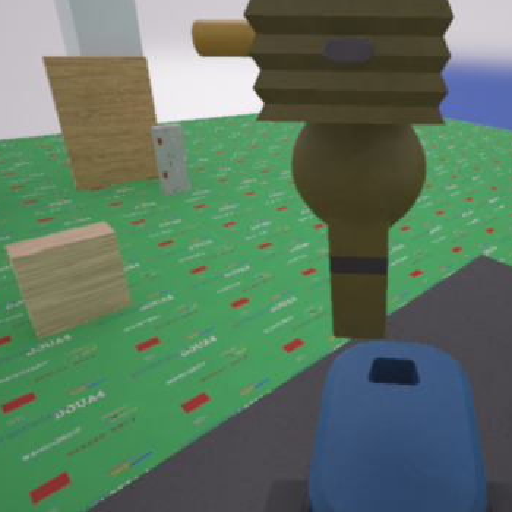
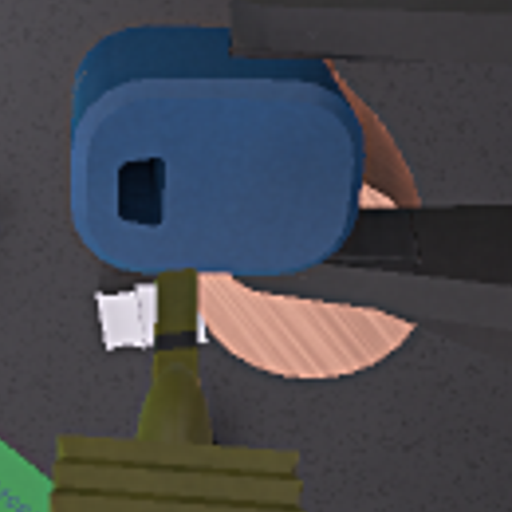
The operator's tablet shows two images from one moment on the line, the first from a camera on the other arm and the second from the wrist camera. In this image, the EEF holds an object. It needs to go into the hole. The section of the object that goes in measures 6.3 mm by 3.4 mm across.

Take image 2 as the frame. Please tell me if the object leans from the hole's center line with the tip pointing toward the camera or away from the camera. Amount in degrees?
1° toward
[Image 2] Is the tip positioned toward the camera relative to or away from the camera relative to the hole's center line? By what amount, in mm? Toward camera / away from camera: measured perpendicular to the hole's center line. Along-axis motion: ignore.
4.9 mm away
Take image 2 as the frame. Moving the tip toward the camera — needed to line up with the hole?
yes
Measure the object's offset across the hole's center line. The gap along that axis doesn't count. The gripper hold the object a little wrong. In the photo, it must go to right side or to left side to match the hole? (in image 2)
Left side
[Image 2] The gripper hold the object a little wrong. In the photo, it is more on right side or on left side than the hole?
Right side
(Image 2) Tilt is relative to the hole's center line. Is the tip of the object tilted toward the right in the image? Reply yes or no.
yes
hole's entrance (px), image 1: (393, 370)
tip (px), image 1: (360, 329)
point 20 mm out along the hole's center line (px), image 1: (402, 254)
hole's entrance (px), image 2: (141, 192)
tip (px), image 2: (176, 297)
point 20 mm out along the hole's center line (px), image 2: (155, 313)
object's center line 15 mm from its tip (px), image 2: (174, 414)
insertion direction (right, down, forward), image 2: [0.01, -0.36, 0.93]
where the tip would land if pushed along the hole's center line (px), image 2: (166, 236)
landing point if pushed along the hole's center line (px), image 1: (359, 384)
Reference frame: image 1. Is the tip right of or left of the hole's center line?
left
